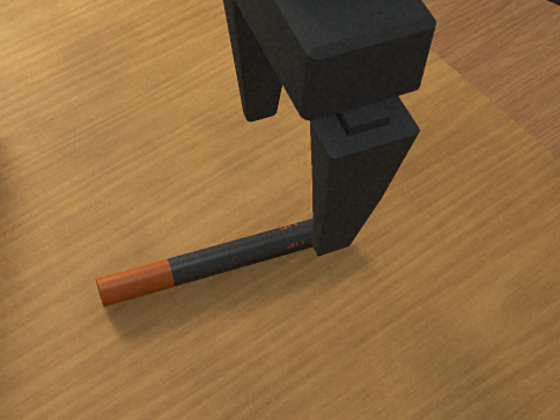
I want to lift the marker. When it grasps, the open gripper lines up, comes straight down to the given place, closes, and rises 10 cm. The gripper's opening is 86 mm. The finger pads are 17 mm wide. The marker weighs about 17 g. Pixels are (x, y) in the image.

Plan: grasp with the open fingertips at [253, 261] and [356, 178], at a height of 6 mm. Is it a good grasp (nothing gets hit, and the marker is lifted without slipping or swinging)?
No.
